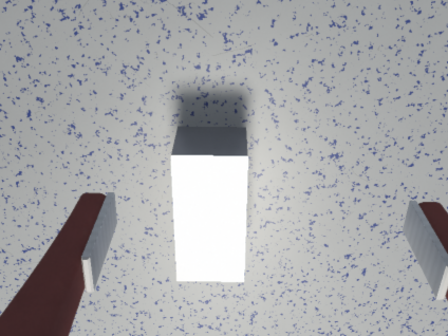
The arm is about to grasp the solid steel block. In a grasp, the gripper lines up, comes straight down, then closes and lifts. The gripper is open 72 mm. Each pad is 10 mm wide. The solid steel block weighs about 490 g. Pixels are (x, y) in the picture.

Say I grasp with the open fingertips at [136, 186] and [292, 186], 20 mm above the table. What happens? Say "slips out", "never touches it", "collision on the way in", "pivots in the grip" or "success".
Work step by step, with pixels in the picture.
Way in: clear.
The fingers overlap it by 6 mm from their tips.
Width at the pads: 32 mm
Once gripped, the pads press on it head-on.
Weight: about 490 g
Center of mass: [211, 205], 16 mm horizontally from the middle of where it's gripped
The pads can hold that.
Answer: success
